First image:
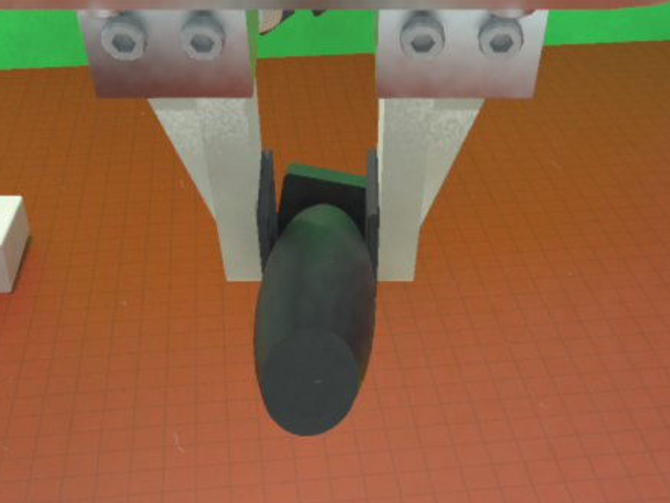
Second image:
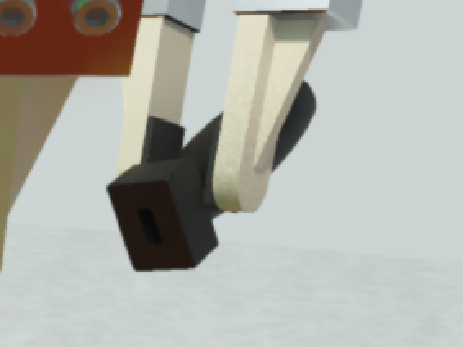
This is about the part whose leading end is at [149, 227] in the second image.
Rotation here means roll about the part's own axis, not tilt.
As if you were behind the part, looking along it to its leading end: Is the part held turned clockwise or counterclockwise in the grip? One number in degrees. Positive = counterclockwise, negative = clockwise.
-11
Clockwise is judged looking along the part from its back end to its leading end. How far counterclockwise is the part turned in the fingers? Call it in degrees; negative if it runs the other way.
-11
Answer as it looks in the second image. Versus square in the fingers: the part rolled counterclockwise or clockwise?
counterclockwise
